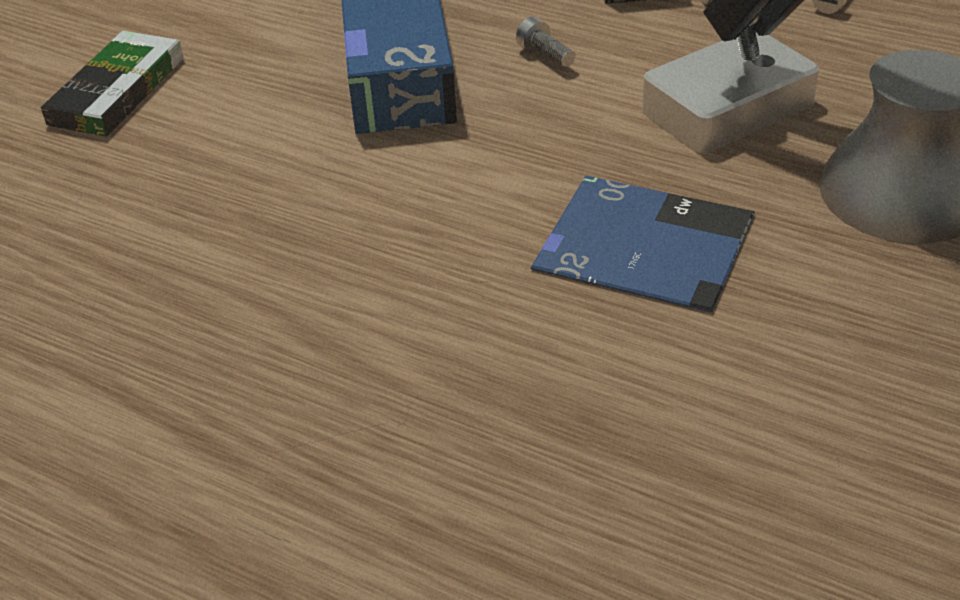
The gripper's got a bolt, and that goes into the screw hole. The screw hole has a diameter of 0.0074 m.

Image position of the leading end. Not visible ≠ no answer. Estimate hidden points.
[750, 54]
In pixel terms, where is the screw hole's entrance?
[763, 60]
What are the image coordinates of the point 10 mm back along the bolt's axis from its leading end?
[745, 32]
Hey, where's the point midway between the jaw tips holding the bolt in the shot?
[736, 23]
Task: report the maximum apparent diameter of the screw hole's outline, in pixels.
24 px
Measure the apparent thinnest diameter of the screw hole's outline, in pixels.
12 px
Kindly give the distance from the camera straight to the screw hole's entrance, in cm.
42.5 cm
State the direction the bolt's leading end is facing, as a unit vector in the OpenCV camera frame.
[0.31, 0.53, 0.79]
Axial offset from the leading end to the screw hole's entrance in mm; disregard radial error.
3.0 mm
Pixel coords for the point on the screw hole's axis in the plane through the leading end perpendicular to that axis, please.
[764, 52]
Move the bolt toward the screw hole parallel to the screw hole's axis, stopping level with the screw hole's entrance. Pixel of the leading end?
[749, 62]
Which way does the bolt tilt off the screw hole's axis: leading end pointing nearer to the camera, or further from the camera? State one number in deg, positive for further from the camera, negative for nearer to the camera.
+17
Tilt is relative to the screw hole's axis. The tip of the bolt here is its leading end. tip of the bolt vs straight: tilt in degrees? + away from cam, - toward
+17°
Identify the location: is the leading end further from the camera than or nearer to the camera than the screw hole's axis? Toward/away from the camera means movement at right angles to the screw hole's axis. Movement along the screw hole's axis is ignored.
Nearer
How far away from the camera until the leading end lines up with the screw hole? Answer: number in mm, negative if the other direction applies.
+1.7
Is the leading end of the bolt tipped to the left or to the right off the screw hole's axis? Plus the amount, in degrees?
Right, 12 deg
